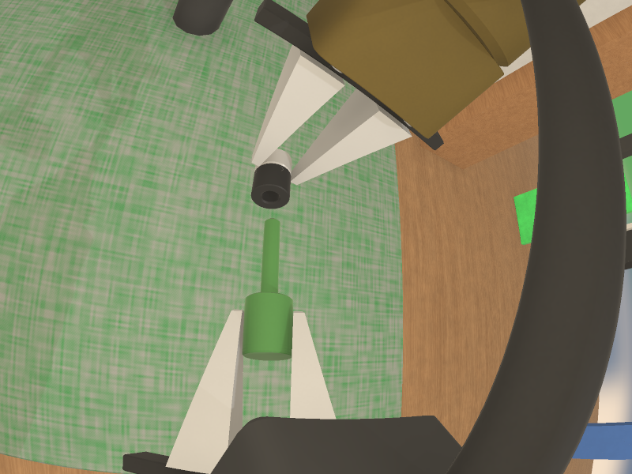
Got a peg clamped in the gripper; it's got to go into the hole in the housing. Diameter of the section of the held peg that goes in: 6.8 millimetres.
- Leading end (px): (272, 220)
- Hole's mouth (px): (270, 197)
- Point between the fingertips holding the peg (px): (268, 312)
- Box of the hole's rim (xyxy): [261, 191, 279, 203]
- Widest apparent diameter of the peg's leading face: 10 px
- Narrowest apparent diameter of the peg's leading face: 6 px
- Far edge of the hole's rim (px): (269, 203)
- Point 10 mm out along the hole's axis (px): (268, 216)
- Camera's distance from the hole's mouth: 14.9 cm
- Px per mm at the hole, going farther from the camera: 1.4
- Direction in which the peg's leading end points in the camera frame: [-0.02, -0.86, 0.51]
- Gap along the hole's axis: 11.2 mm
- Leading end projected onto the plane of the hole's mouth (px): (274, 200)
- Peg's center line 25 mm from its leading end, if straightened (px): (268, 273)
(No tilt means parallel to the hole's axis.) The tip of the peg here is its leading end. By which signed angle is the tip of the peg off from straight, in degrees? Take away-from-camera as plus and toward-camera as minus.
-2.0°
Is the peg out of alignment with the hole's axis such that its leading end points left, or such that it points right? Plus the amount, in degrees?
1.7° left
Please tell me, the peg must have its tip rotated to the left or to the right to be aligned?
To the right.
